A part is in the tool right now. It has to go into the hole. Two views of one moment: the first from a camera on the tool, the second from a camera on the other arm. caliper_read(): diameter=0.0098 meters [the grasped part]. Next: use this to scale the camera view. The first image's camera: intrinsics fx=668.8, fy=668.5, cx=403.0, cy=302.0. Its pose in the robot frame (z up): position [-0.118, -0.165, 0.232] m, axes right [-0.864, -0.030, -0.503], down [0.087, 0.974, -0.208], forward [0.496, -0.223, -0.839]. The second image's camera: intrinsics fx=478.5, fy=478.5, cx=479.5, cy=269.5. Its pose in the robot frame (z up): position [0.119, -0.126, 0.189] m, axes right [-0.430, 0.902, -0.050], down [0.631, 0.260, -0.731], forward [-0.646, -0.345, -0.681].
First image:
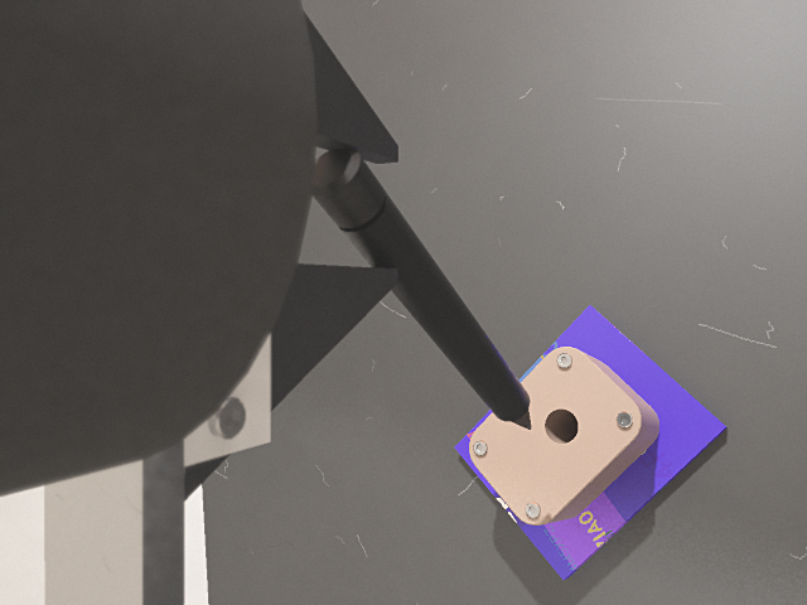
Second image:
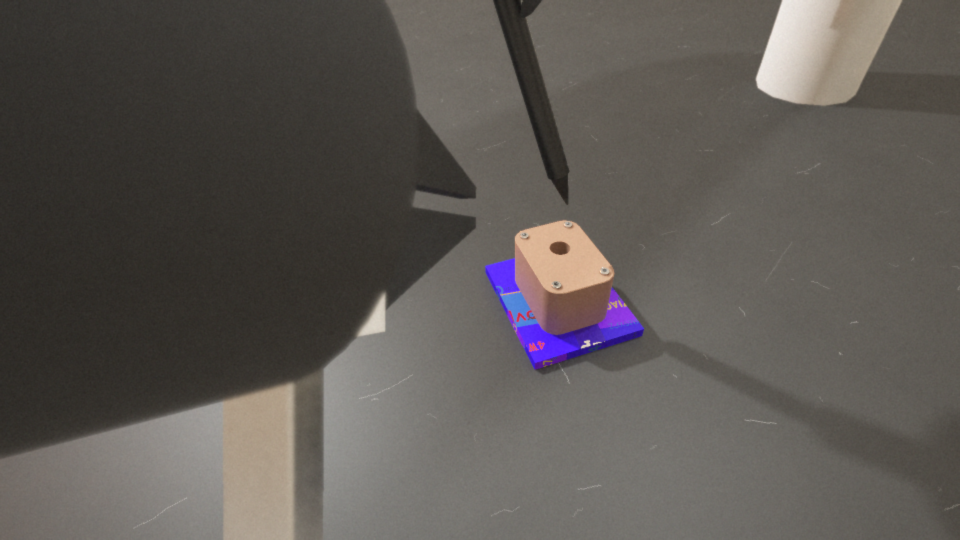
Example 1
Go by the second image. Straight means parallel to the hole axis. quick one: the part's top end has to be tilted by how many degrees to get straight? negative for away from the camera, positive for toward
+7°
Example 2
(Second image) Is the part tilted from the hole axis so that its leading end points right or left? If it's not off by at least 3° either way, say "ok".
Right
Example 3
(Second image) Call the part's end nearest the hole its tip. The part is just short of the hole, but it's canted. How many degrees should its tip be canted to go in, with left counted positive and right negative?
+19°
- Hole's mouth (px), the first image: [561, 426]
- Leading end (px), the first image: [529, 428]
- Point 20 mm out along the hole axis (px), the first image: [539, 422]
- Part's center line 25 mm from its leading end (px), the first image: [497, 386]
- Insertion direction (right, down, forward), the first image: [0.50, 0.21, 0.84]
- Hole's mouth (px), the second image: [559, 248]
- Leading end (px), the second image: [567, 204]
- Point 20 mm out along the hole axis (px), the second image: [562, 215]
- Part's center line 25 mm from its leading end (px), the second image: [552, 154]
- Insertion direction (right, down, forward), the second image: [0.05, 0.73, 0.68]
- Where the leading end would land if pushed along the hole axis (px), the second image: [563, 249]
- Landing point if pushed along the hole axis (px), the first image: [560, 432]
